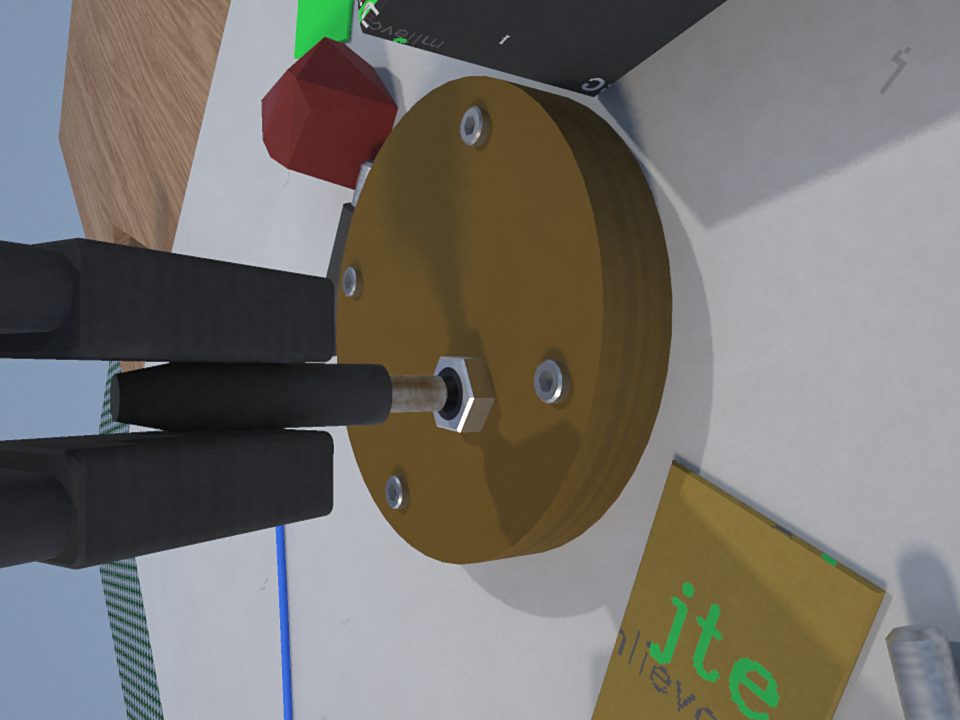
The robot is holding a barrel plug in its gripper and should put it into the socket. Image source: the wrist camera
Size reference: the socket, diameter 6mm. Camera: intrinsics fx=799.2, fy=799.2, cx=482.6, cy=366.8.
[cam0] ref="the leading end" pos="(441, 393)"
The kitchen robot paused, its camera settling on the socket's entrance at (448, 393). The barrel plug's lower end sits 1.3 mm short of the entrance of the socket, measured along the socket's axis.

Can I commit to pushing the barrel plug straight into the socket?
Yes. It's lined up and straight, so push it straight in.

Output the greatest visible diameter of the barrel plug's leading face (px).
25 px

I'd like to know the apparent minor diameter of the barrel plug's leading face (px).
13 px

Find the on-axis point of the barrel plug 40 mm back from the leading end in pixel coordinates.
(172, 397)

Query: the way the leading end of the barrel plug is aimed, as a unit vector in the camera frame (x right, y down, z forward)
[0.82, 0.01, 0.58]

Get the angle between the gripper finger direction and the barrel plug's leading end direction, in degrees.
24.2 degrees

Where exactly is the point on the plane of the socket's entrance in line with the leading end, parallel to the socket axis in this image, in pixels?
(448, 393)
